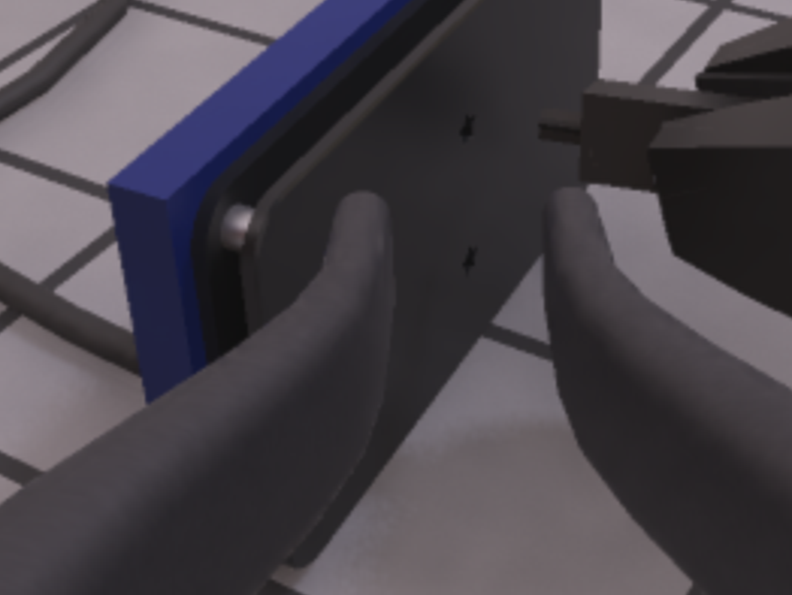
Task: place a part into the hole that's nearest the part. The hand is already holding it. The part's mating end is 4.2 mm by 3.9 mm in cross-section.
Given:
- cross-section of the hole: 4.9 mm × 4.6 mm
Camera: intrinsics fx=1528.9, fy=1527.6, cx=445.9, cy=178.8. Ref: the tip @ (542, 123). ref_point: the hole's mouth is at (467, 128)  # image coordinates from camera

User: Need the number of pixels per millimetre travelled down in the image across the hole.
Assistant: 7.5
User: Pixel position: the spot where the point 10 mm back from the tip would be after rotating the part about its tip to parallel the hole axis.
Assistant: (614, 140)
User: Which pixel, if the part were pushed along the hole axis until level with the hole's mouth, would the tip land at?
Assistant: (467, 105)
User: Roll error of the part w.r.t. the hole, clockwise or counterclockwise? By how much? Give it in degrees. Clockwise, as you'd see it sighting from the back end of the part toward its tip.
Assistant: Can't tell exactly from this view: probably between 45 degrees clockwise and 0 degrees. I'd look again from closer, or from another side.
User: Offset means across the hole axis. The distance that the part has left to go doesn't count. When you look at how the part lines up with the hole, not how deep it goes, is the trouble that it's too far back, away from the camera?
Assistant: No
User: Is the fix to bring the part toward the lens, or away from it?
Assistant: Away from the lens, 2.1 mm.
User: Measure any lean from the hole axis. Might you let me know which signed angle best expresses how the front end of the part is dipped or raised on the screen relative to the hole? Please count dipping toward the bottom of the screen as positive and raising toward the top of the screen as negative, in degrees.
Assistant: +5°
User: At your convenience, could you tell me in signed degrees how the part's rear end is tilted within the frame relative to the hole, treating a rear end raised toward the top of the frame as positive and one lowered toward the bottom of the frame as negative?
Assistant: +5°
